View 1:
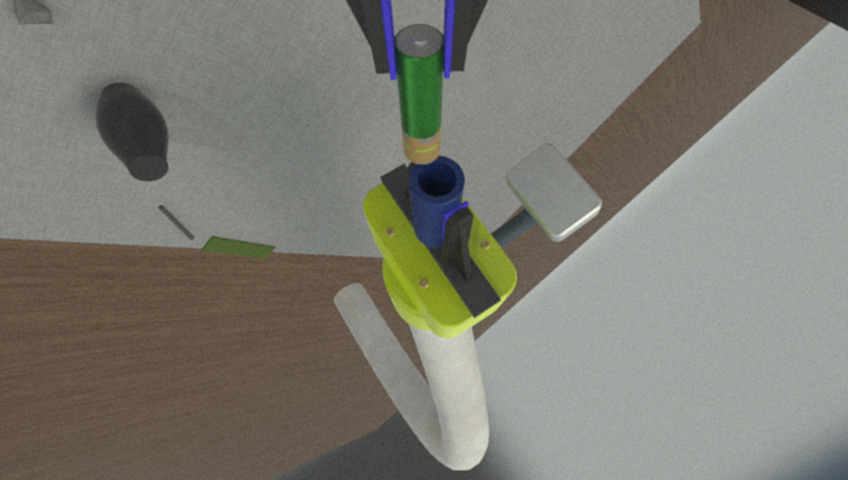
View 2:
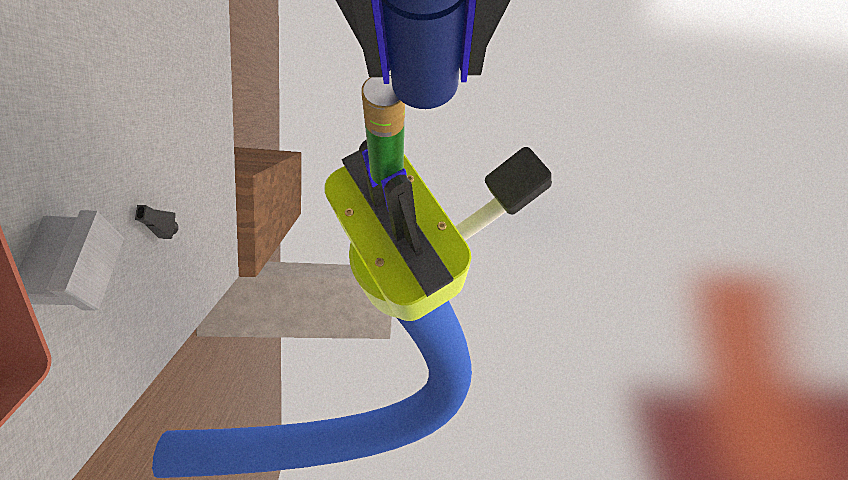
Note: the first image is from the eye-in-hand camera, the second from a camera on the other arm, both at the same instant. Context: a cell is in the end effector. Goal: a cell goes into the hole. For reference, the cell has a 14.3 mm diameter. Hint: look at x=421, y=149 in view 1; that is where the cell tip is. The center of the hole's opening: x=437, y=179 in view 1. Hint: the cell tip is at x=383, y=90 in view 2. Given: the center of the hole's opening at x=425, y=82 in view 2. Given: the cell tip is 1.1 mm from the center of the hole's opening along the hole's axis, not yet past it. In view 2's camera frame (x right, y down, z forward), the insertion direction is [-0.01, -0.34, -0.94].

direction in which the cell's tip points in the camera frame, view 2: [0.06, -0.39, -0.92]
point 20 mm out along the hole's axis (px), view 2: x=425, y=120
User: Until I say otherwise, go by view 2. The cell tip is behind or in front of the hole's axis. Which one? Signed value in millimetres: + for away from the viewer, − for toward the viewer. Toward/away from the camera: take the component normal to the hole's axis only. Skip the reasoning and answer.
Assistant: -0.8
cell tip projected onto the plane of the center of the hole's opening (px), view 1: x=421, y=151
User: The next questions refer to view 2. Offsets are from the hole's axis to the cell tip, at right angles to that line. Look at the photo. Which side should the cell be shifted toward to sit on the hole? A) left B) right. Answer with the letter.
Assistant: B
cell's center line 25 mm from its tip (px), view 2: x=385, y=137
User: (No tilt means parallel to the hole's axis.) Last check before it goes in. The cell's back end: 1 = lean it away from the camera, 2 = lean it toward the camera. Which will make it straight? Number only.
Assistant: 1
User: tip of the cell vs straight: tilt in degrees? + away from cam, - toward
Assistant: +2°
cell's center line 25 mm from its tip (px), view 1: x=420, y=103
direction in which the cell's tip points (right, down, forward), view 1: [0.01, 0.41, 0.91]
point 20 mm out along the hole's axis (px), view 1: x=438, y=151
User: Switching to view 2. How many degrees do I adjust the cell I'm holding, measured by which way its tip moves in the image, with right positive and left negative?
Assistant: -4°
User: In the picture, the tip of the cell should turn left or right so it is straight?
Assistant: left
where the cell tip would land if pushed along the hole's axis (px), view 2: x=383, y=87
